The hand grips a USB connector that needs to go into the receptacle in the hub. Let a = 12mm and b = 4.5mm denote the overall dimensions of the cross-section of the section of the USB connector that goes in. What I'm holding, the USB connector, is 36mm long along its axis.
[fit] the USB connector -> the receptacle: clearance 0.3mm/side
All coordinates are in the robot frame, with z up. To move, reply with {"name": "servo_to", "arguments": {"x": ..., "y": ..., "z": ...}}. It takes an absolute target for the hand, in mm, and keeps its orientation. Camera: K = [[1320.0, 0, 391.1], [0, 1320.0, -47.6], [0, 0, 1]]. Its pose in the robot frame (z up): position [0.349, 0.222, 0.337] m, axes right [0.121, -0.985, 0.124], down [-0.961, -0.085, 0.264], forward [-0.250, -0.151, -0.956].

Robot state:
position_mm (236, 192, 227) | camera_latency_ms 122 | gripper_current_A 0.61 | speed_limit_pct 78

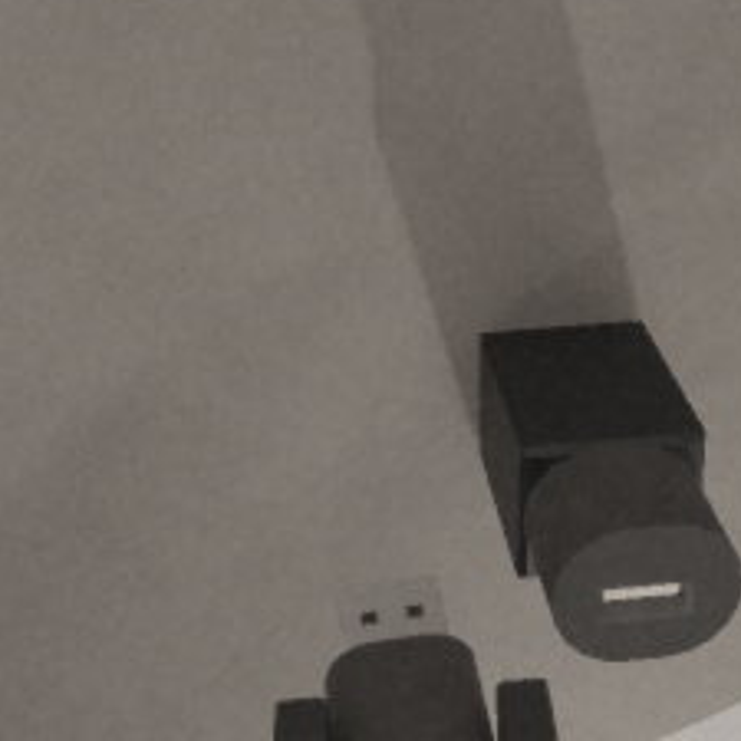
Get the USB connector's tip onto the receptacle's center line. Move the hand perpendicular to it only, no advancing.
{"name": "servo_to", "arguments": {"x": 234, "y": 159, "z": 227}}

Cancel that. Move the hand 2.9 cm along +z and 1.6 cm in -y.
{"name": "servo_to", "arguments": {"x": 236, "y": 176, "z": 256}}

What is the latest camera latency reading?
122 ms
